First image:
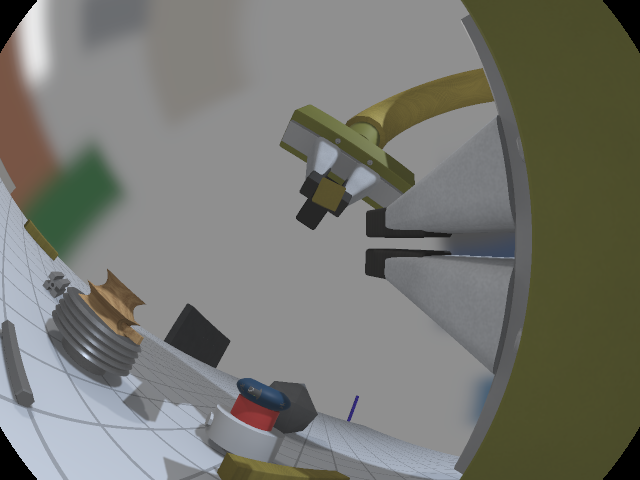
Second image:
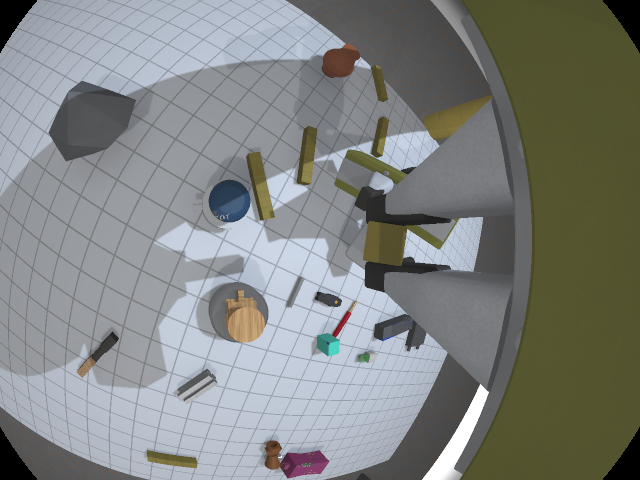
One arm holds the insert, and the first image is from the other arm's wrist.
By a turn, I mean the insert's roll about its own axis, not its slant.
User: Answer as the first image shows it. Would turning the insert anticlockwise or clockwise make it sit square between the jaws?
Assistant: clockwise
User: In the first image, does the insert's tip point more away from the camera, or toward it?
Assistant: toward
